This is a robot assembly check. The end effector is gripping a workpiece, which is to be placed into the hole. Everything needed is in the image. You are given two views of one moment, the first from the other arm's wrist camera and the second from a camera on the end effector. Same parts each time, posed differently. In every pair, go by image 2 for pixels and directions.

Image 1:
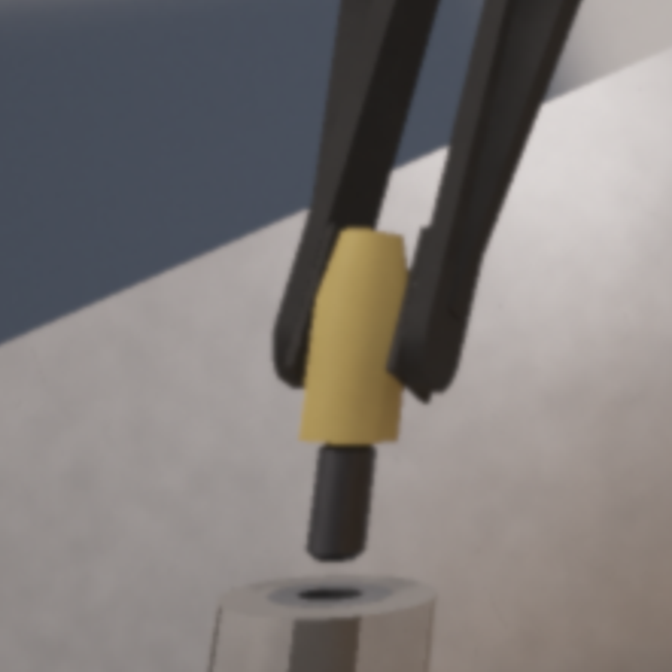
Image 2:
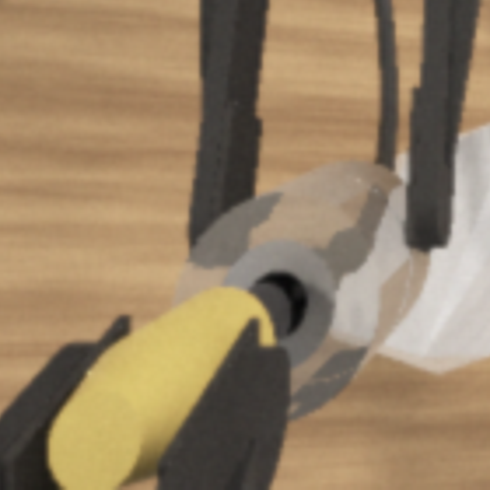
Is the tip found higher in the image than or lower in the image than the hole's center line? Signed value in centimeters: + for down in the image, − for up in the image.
0.00
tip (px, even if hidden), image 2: (264, 314)
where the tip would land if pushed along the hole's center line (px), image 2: (276, 305)
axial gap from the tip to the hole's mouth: 0.32 cm

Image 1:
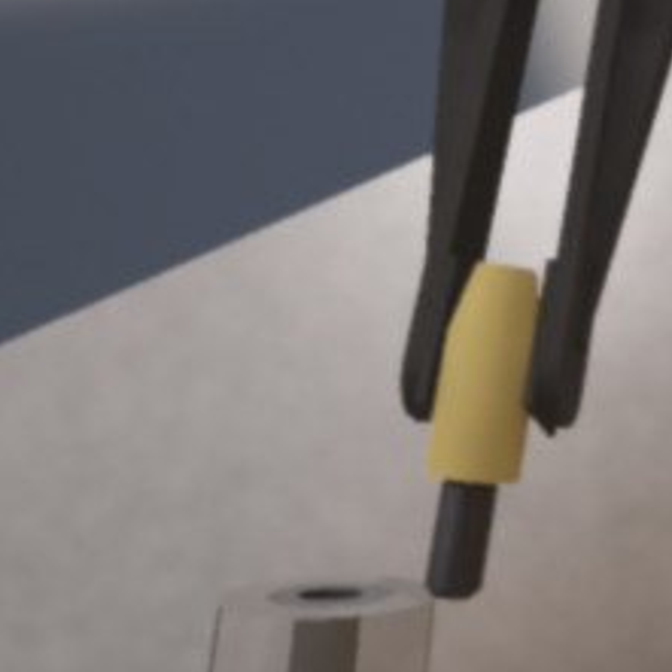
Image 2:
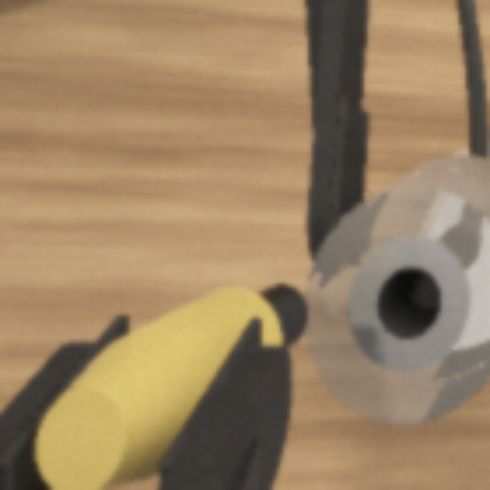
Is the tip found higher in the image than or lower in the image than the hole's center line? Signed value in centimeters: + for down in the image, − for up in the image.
0.09
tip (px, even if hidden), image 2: (283, 314)
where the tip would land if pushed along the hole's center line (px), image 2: (284, 313)
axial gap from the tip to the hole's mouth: 0.03 cm

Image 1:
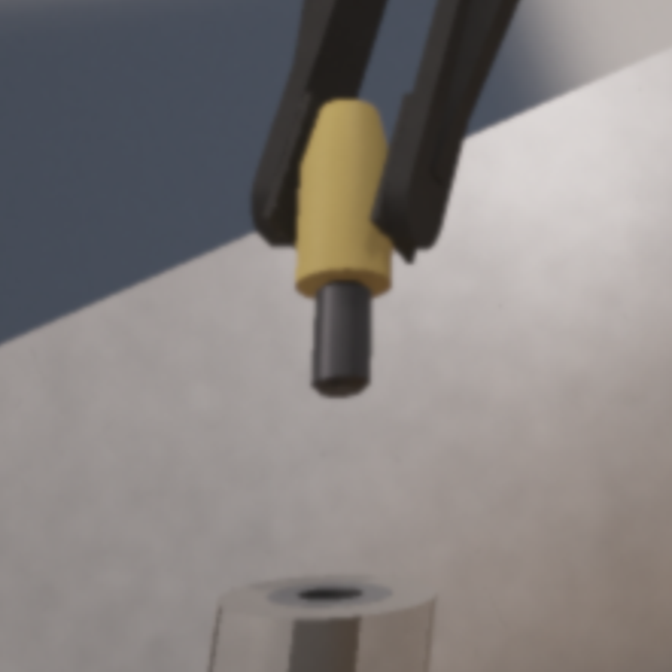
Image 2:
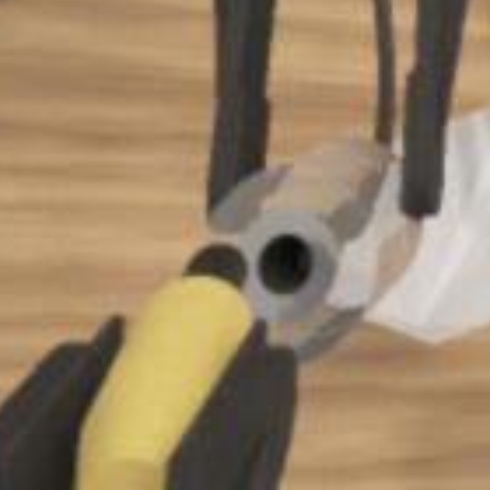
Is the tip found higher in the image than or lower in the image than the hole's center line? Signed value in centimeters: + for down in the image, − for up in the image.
-0.35
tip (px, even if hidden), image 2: (218, 268)
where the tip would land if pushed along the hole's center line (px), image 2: (286, 227)
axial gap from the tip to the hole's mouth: 1.88 cm

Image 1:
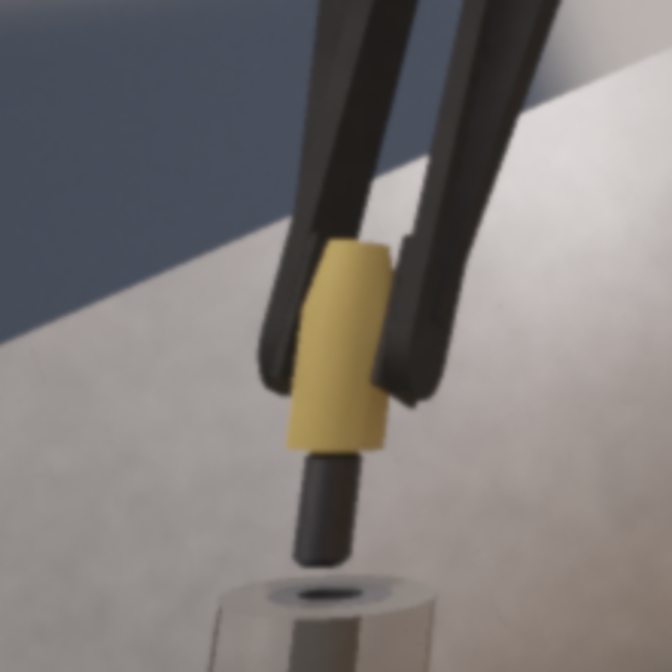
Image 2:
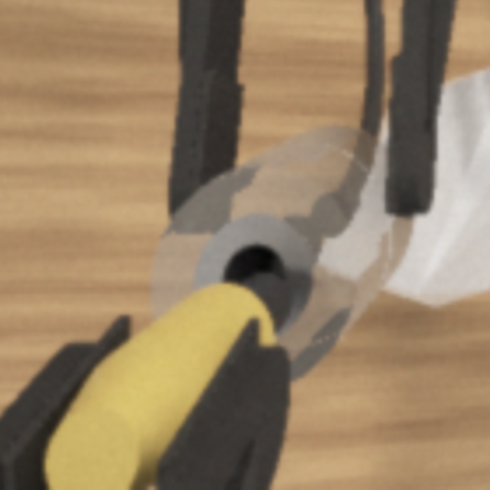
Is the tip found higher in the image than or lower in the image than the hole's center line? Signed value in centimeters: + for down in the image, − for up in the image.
0.14
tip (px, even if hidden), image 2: (265, 302)
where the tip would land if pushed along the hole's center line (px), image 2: (273, 294)
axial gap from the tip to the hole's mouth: 0.23 cm

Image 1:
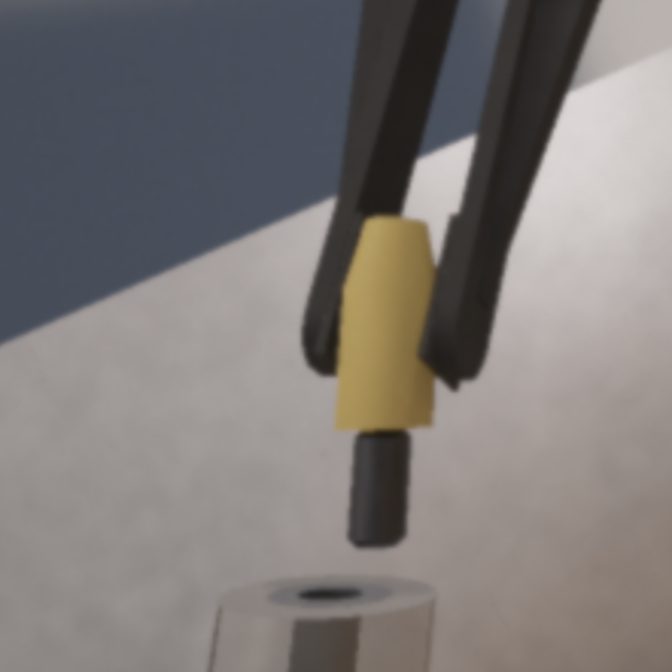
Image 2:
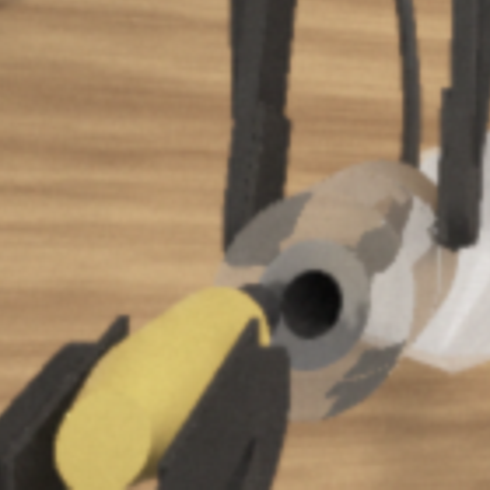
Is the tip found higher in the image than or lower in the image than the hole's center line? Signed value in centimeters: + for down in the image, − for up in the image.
-0.02
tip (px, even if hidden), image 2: (252, 313)
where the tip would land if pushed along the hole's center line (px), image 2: (269, 301)
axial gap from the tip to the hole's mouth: 0.45 cm

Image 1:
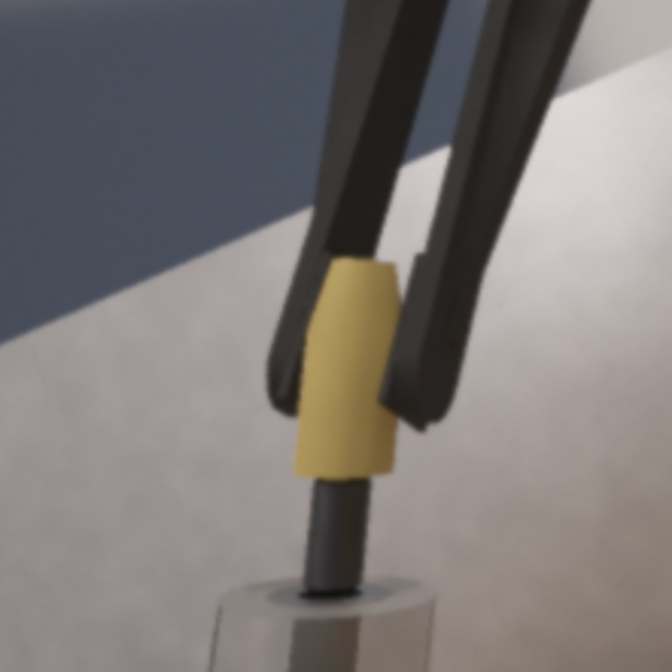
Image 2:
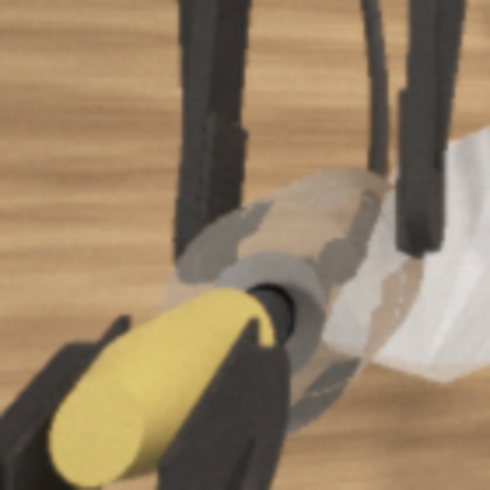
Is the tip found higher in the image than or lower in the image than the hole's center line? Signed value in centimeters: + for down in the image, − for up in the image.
0.02
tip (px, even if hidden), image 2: (263, 321)
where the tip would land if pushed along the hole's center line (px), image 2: (264, 320)
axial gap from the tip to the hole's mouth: 0.02 cm
